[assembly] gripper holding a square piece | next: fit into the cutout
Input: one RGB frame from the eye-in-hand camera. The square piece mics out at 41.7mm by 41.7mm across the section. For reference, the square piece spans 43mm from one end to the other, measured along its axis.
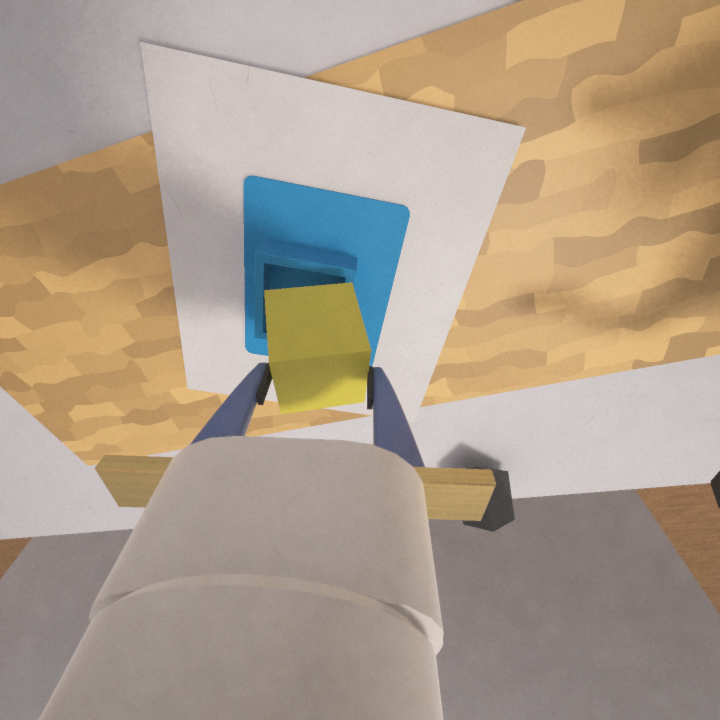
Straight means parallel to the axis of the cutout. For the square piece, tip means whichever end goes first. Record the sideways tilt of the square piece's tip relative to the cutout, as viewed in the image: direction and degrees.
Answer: Left, 18°
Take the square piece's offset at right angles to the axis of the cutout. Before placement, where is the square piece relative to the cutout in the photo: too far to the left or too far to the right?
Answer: It's too far to the right.
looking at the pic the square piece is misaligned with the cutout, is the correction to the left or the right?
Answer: to the left
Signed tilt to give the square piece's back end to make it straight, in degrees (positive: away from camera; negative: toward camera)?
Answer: -12°
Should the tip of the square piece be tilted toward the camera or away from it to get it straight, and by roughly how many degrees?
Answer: Away from the camera, 12°
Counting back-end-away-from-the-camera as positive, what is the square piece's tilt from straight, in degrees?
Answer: 12 degrees
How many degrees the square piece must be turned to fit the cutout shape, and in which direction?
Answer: 8° clockwise
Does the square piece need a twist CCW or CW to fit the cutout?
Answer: It needs an 8° twist CW.
